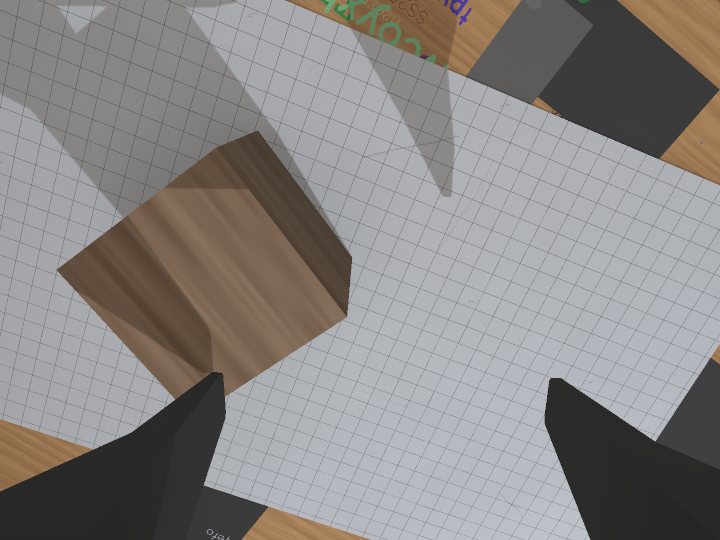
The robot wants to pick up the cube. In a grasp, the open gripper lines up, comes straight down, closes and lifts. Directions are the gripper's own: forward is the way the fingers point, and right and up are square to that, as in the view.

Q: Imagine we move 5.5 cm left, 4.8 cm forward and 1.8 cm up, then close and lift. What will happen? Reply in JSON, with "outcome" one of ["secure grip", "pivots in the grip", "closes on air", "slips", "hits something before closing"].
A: {"outcome": "secure grip"}

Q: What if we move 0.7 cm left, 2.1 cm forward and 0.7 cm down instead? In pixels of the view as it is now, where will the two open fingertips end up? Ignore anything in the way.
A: [220, 377] and [503, 382]

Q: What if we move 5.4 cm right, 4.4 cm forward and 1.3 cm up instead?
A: [401, 301] and [664, 305]
